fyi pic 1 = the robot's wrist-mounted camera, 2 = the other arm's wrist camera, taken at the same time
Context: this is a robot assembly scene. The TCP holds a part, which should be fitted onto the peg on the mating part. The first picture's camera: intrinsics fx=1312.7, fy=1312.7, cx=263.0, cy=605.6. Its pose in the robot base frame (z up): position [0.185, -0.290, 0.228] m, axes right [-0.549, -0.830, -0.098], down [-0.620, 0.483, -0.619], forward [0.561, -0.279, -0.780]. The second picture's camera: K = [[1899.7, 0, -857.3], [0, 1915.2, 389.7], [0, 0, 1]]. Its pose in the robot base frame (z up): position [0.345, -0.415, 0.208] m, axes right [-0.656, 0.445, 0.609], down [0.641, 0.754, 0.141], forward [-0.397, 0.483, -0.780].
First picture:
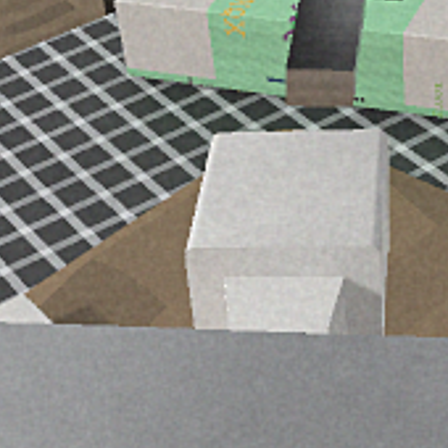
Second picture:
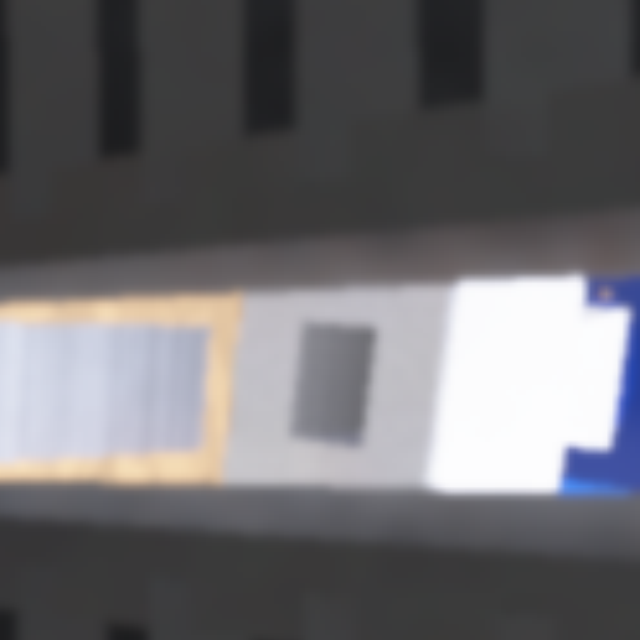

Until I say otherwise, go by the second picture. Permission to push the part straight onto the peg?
No. Roll the part 3° clockwise, as seen from its tail end. Then push it straight on.
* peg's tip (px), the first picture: [319, 88]
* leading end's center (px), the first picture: [302, 193]
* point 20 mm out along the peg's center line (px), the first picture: [300, 213]
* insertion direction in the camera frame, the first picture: [0.10, -0.74, 0.66]
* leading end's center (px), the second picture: [332, 383]
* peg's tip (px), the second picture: [172, 386]
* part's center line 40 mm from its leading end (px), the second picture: [623, 370]
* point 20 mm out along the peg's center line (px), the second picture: [363, 382]
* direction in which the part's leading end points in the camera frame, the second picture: [-0.83, 0.02, -0.56]
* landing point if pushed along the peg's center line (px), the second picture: [168, 387]
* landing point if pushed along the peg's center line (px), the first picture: [318, 90]
